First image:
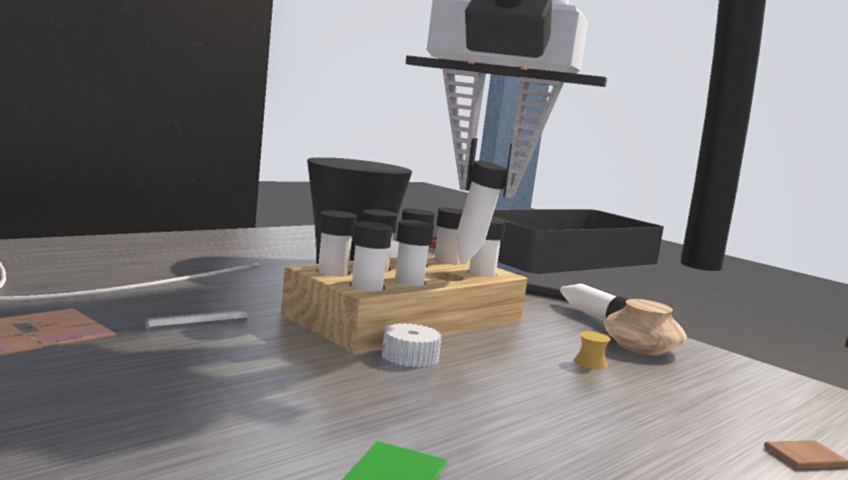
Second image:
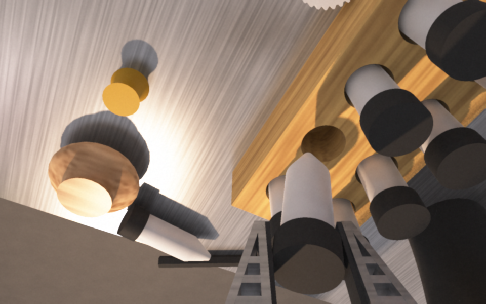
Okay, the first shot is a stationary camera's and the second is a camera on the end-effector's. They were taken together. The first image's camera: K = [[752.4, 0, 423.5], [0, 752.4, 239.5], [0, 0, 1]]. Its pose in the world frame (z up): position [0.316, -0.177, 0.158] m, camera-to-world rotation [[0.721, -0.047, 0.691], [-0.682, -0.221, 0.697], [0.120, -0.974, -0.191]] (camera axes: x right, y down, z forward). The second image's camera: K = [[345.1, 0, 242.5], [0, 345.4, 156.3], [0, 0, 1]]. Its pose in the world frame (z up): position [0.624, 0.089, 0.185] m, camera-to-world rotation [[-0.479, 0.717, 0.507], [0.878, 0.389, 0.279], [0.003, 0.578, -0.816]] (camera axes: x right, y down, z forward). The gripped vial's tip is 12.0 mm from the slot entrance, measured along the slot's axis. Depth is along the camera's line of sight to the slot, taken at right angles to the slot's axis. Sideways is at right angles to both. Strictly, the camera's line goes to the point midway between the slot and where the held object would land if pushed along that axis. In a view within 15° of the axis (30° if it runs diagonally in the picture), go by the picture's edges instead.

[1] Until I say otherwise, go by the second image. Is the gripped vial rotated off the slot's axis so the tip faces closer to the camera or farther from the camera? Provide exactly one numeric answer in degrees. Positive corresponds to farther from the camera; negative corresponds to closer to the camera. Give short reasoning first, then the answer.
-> Tip at (307, 156)
50 mm back along its center line: (307, 226)
If it were straight, that would be at (328, 233)
The difference has a component of 10.3 px closer to the camera
At about 1.84 px/mm, that's 10.3 / 1.84 = 5.6 mm
Its tail end leans asin(5.6 / 50) = 6° that way, so its tip points farther from the camera
Answer: +6
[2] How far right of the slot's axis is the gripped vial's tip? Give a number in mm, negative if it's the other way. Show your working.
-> Tip at (307, 156), slot at (323, 144)
Gap along the axis ≈ 12.0 mm
Pushed straight in, it lands at (304, 143)
Its miss has a component of 17.8 px left
Scale that way ≈ 1.95 px/mm
Offset = 17.8 / 1.95 = 9.1 mm
Answer: -9.1
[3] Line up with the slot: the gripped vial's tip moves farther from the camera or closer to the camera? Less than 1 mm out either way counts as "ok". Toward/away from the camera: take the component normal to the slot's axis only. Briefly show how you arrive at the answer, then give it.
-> The second image: tip at (307, 156), slot at (323, 144)
The first image: tip at (463, 262), slot at (447, 276)
Let g be the gap along the axis, d the offset away from the second image's camera, and s the offset to the right in the second image
s ≈ -9.1 mm
In the second image it looks 3.3 mm out along the axis: 0.58 g + 0.81 d + 0.03 s = 3.3
In the first image it looks 10.9 mm out along the axis: 0.97 g + 0.23 d - 0.03 s = 10.9
Solving: g = 11.9 mm, d = -4.1 mm
Answer: farther
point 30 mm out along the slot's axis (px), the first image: (452, 235)
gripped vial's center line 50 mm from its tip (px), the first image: (483, 195)
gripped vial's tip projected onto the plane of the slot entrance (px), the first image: (460, 279)
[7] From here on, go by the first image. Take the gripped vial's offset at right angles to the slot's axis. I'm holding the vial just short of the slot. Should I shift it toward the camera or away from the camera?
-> I should shift it away from the camera.
